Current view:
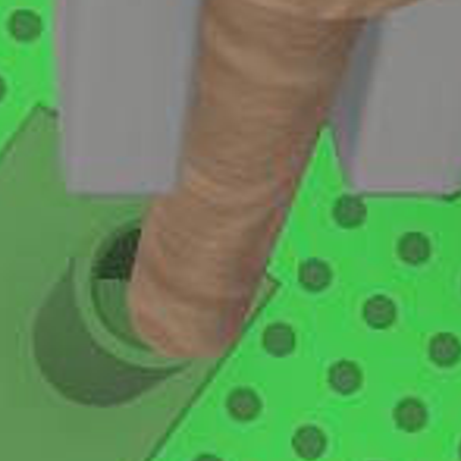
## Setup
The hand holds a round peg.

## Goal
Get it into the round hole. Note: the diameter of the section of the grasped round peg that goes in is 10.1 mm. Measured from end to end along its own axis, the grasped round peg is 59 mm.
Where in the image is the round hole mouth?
(158, 283)
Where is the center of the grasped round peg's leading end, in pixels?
(186, 304)
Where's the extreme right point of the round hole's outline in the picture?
(218, 284)
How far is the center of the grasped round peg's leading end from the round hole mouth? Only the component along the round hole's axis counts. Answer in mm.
Unclear when looking along the axis: about 1 to 15 mm. A side view would settle it.
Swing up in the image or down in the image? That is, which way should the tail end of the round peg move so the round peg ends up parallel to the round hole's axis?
down
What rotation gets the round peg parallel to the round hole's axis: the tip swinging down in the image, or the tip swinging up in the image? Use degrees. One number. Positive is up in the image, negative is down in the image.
16
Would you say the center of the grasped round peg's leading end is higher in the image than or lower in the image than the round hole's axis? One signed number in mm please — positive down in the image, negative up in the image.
2.5
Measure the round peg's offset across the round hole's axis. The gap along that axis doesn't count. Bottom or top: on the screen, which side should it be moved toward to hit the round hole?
top
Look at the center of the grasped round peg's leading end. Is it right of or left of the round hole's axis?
right
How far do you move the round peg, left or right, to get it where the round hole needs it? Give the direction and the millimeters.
1.6 mm left
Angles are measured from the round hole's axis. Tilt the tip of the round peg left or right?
Left
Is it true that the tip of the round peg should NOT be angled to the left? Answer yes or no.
no
